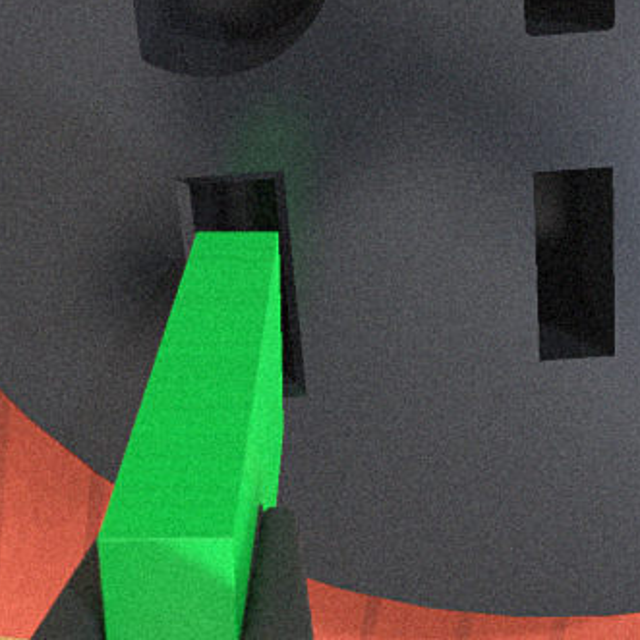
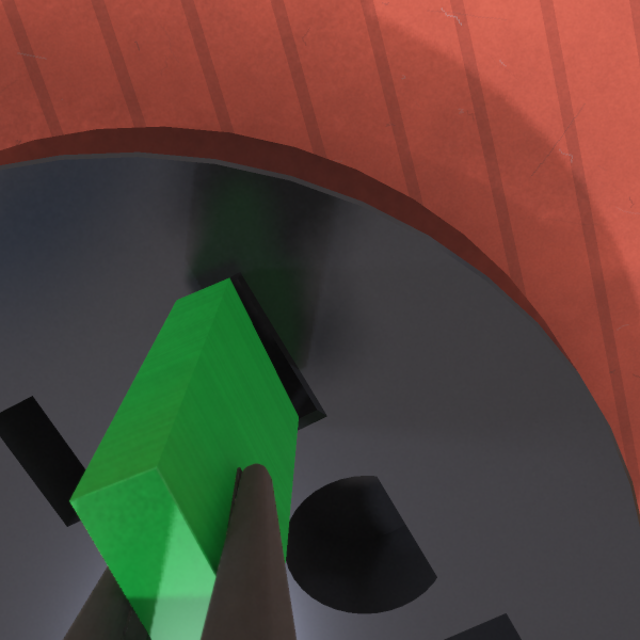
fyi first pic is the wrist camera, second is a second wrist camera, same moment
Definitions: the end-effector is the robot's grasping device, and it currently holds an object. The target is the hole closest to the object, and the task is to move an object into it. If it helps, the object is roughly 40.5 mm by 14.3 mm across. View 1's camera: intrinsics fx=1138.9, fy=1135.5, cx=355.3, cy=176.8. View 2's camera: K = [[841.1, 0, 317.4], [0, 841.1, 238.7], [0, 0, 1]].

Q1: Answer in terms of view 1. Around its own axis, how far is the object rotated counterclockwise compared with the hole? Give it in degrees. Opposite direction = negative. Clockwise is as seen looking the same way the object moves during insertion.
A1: -5
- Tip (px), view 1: [241, 333]
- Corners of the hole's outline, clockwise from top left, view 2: [182, 310], [237, 282], [317, 413], [264, 438]
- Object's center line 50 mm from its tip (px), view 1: [210, 498]
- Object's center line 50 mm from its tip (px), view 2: [209, 467]
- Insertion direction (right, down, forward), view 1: [0.00, -0.30, 0.95]
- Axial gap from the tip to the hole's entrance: 8 mm
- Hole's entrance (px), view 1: [242, 290]
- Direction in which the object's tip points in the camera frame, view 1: [-0.01, -0.34, 0.94]
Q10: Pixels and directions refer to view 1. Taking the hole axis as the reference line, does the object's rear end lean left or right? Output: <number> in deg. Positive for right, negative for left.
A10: 1
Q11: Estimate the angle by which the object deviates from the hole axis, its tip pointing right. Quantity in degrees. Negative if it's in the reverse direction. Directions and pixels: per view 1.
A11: -1
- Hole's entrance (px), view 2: [251, 362]
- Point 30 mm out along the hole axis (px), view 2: [241, 422]
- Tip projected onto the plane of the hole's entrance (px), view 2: [241, 346]
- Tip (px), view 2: [238, 359]
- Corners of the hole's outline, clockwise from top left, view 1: [187, 188], [273, 181], [295, 387], [213, 393]
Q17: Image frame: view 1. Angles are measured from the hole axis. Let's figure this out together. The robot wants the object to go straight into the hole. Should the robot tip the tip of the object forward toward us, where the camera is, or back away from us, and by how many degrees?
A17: Back away from us, 2 degrees.
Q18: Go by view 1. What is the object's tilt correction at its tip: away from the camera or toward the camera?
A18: The tip needs 2° away from the camera.
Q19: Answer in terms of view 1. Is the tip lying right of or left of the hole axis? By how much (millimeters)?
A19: Right, 2 mm
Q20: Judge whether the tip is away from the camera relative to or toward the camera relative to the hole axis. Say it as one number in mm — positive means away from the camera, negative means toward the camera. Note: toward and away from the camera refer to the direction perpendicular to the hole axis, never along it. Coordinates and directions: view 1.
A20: 5
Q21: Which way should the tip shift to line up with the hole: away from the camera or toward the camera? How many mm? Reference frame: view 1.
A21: Toward, 5 mm
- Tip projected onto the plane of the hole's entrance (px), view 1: [245, 316]
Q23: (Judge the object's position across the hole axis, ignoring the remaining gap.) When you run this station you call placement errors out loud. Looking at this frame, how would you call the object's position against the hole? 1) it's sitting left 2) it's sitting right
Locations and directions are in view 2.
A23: 1
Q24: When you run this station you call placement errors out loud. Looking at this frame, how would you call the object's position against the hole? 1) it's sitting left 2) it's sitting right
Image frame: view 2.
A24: 1
